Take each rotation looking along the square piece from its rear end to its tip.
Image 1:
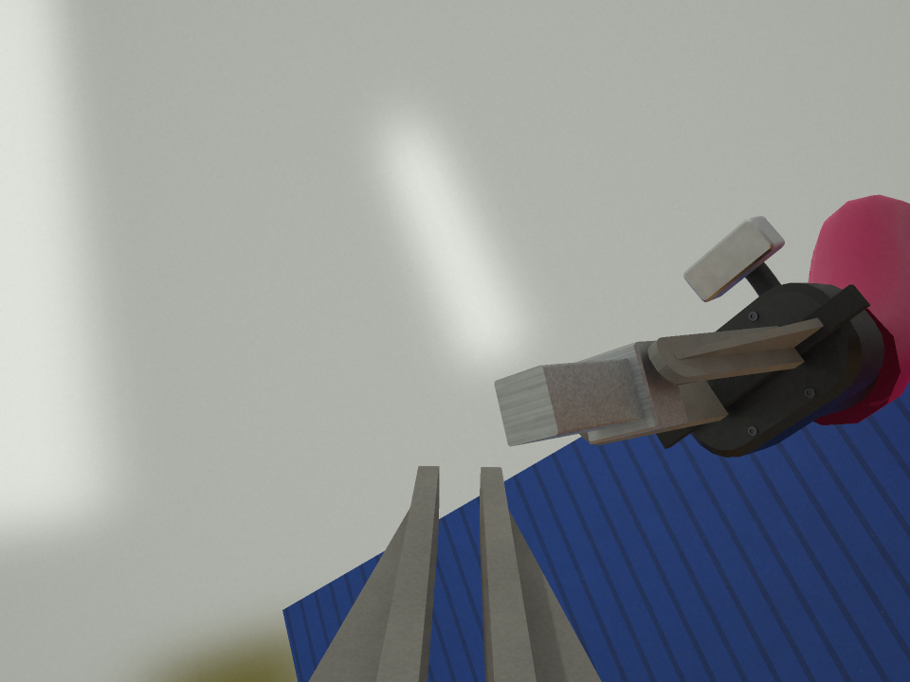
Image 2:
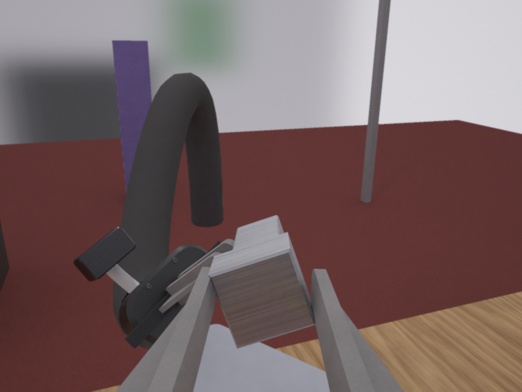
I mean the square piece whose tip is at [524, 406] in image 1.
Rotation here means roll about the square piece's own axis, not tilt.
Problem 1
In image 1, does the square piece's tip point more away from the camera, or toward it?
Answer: toward
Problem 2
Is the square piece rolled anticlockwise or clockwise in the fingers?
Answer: anticlockwise
